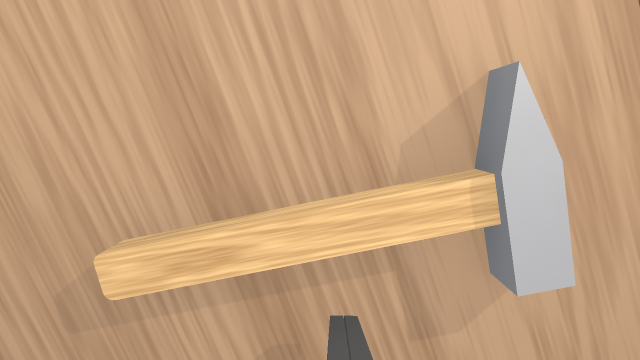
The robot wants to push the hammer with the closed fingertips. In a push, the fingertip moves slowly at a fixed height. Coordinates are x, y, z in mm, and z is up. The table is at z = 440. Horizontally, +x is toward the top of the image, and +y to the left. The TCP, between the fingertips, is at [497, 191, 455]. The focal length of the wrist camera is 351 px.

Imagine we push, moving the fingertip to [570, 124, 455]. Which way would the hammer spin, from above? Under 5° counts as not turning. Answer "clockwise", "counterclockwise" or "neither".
clockwise

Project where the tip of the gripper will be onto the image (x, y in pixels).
[512, 163]

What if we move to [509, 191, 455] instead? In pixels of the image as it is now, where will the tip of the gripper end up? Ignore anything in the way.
[343, 307]

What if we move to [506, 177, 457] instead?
[376, 315]
